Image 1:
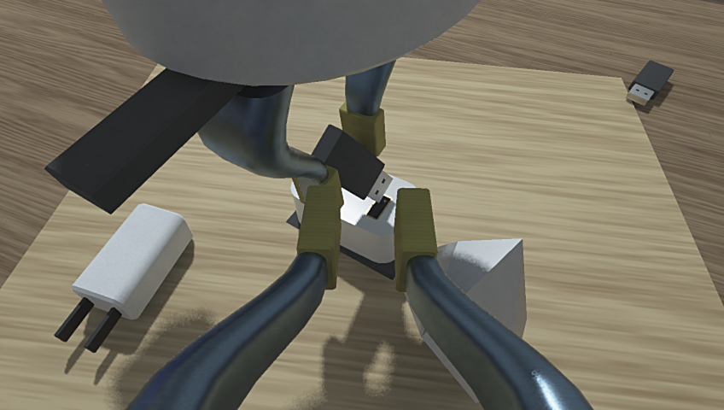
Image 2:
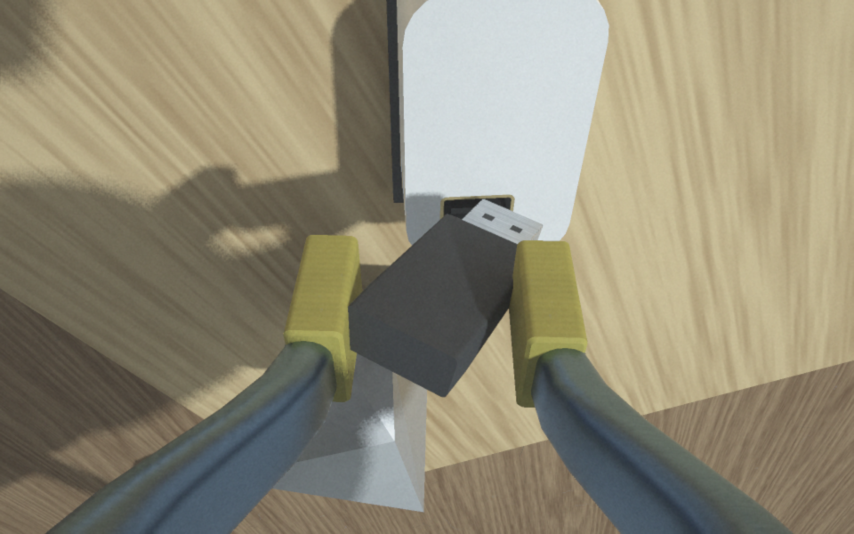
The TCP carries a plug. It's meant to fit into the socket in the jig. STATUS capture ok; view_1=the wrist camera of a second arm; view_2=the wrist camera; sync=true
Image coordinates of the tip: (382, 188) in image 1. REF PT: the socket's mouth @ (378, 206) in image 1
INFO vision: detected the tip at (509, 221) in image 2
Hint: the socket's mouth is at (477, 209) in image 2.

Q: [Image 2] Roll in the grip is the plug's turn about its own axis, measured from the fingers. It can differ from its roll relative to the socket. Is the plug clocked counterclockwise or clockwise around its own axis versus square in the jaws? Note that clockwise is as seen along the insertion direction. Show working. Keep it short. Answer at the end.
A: Across its tip, its midline runs from (479, 208) to (540, 234)
Square in the fingers, that would run from (478, 215) to (541, 228)
So it's rolled about 13° clockwise
Final answer: clockwise
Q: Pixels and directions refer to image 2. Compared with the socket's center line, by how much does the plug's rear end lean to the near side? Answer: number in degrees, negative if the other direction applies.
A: 23
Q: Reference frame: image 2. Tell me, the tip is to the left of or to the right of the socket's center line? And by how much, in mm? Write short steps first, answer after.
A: Tip at (509, 221), socket at (477, 209)
Gap along the axis ≈ 5.3 mm
Pushed straight in, it lands at (504, 202)
Its miss has a component of 28.4 px right
Scale that way ≈ 5.38 px/mm
Offset = 28.4 / 5.38 = 5.3 mm
Final answer: 5.3 mm right
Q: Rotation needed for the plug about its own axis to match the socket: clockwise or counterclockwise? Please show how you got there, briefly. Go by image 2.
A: Across its tip, its midline runs from (479, 208) to (540, 234)
Matched to the socket, that would run from (478, 213) to (541, 229)
So it's rolled about 10° clockwise
Final answer: counterclockwise
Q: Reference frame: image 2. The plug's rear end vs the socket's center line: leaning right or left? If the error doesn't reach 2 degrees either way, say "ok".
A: left
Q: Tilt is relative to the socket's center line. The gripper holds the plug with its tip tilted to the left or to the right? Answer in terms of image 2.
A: The tip is tilted to the right.
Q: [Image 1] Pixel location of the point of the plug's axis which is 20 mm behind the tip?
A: (358, 172)
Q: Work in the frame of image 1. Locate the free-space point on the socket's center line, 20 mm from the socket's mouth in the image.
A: (378, 173)
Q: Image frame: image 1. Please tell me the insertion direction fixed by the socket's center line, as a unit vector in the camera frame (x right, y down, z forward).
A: [0.03, 0.63, 0.77]
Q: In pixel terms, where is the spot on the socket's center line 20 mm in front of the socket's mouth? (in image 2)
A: (492, 286)
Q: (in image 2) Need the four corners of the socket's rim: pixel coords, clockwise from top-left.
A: (443, 199), (511, 196), (509, 218), (443, 221)
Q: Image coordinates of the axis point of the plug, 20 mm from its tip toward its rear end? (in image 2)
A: (467, 270)
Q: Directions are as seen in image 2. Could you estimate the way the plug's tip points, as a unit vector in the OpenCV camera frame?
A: [0.43, -0.44, 0.79]
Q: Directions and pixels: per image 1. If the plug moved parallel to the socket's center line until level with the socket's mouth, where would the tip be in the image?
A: (382, 197)
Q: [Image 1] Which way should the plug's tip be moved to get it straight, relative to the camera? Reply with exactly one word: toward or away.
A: toward
